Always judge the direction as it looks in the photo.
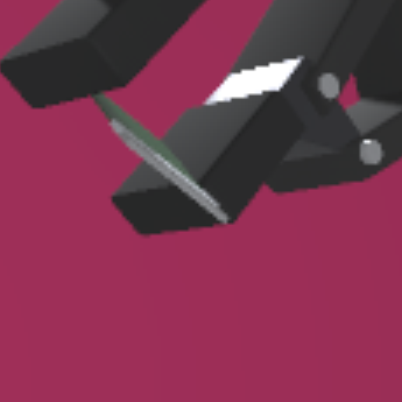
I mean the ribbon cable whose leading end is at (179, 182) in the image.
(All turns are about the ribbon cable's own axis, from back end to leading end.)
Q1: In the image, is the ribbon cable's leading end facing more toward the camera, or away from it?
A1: toward
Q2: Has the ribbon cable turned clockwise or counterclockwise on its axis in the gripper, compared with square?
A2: counterclockwise
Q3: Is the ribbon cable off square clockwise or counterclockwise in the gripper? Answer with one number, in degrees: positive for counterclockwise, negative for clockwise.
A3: +12.2
